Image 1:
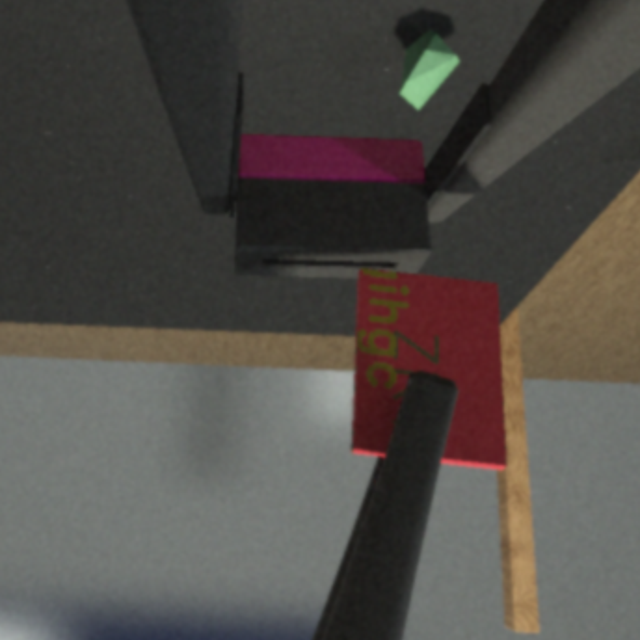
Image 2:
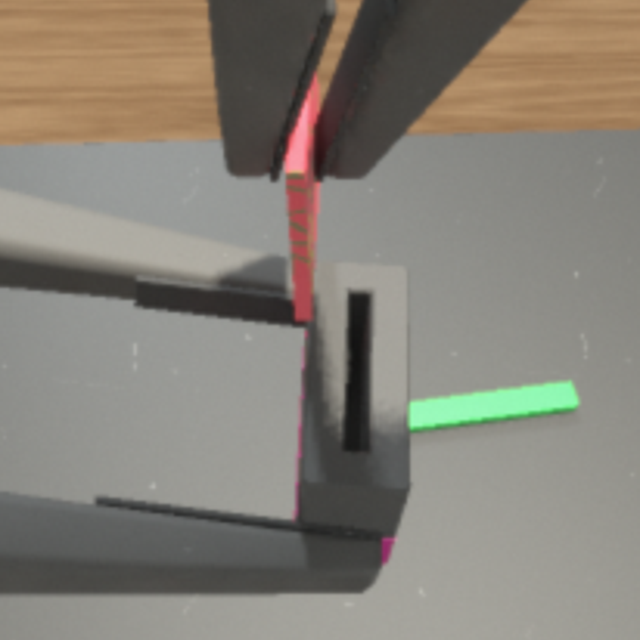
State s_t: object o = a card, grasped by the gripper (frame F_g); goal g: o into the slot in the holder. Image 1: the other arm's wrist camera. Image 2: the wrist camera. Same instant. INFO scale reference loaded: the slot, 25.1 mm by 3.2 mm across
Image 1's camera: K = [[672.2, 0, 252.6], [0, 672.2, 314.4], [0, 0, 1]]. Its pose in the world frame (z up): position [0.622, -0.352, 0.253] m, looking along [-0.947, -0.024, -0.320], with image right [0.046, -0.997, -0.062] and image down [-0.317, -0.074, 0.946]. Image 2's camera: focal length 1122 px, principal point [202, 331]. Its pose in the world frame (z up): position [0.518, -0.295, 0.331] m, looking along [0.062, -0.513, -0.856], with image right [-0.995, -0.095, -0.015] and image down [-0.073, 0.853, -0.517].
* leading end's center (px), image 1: [427, 277]
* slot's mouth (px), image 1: [329, 264]
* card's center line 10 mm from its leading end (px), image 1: [427, 330]
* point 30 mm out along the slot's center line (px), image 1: [334, 424]
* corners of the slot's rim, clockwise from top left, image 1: [262, 259], [397, 262], [393, 269], [261, 266]
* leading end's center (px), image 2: [308, 244]
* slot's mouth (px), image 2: [358, 367]
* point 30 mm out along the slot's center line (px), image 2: [384, 220]
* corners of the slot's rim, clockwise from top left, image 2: [348, 290], [371, 291], [369, 452], [343, 450]
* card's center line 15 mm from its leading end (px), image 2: [305, 177]
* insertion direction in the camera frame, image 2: [0.02, 0.56, 0.83]
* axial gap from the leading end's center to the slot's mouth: 5.3 mm
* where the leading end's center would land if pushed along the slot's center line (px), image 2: [305, 268]
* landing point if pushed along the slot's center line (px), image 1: [424, 249]

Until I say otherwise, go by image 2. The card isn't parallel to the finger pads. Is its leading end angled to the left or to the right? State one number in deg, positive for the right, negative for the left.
10

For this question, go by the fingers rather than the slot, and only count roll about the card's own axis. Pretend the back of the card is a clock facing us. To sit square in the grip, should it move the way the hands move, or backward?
It should move backward, 7°.

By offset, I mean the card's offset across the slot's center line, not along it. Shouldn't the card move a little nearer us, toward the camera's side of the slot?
Yes

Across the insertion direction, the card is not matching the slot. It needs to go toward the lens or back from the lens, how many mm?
Toward the lens, 15.3 mm.

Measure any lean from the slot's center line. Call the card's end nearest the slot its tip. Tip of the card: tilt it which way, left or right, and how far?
4° to the left

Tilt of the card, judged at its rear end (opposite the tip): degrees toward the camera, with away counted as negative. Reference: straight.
6°

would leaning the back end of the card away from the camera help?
yes

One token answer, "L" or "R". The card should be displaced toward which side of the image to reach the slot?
R

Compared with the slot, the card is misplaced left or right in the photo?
Left
